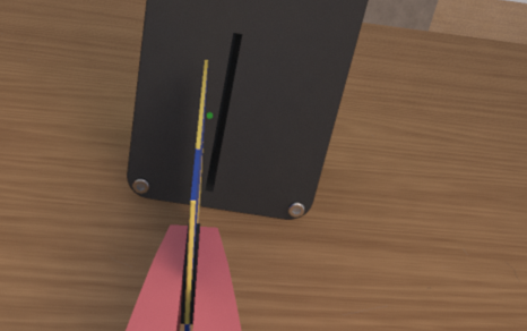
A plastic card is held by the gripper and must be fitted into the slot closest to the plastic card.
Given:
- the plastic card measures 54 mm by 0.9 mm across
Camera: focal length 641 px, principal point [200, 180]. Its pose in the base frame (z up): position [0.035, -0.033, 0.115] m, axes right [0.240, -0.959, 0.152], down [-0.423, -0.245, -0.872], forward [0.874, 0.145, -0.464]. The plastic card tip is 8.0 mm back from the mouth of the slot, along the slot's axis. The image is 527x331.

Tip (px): [201, 141]
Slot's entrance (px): [222, 117]
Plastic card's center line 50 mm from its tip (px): [195, 223]
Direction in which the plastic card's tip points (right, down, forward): [0.04, -0.46, 0.88]
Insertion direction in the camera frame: [0.04, -0.46, 0.88]
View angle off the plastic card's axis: 24°
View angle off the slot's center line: 22°
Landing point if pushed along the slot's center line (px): [202, 131]
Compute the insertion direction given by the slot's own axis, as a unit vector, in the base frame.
[0.98, 0.21, 0.00]
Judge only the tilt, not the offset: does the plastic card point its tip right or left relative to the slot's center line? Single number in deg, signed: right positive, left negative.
0
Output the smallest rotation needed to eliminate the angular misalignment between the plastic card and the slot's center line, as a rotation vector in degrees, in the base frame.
[0, 0, 0]
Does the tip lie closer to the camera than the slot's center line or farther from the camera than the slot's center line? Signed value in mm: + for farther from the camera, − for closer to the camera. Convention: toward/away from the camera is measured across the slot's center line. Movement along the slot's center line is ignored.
5.5
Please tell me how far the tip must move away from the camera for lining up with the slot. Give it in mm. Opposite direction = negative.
-5.5
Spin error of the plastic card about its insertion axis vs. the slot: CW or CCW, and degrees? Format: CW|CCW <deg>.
CCW 6
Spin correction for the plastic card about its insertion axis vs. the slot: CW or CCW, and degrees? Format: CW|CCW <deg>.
CW 6
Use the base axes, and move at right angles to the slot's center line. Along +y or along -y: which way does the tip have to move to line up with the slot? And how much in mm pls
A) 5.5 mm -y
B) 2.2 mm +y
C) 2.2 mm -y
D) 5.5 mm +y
A
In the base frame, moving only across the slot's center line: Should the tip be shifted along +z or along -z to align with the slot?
+z
